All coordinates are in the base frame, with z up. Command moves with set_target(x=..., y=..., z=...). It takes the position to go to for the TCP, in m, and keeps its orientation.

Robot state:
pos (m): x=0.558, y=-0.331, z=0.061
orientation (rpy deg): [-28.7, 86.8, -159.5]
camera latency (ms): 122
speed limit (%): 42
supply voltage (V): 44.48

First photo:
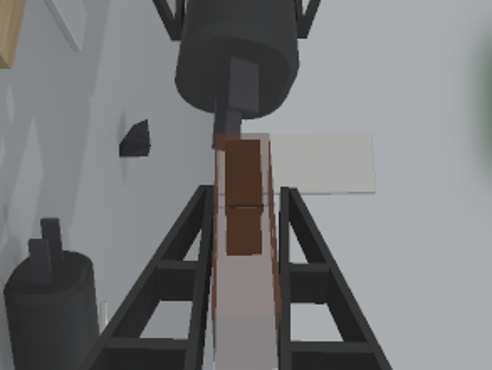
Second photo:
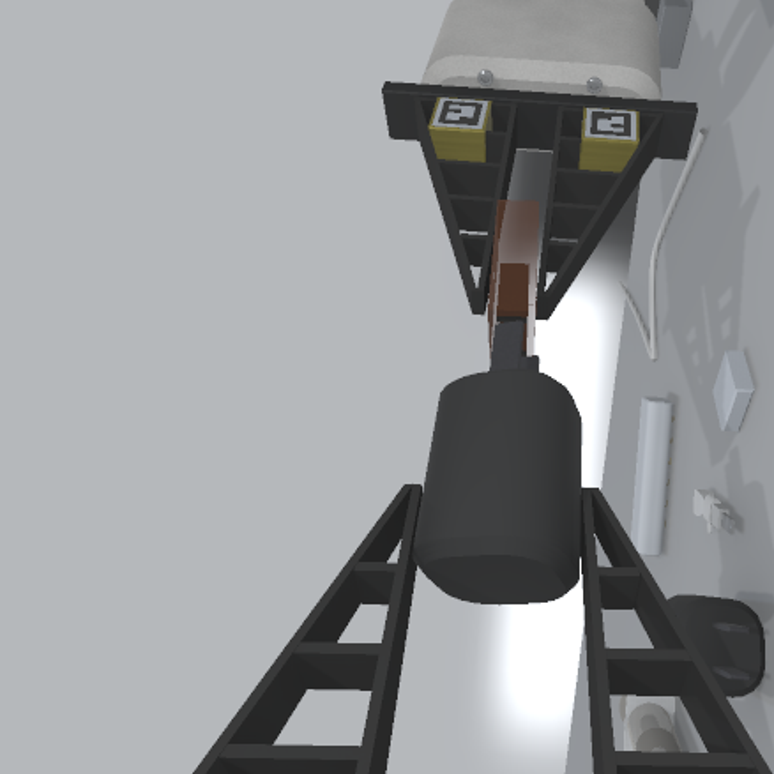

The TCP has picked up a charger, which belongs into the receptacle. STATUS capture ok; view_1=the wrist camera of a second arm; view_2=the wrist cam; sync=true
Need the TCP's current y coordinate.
-0.331
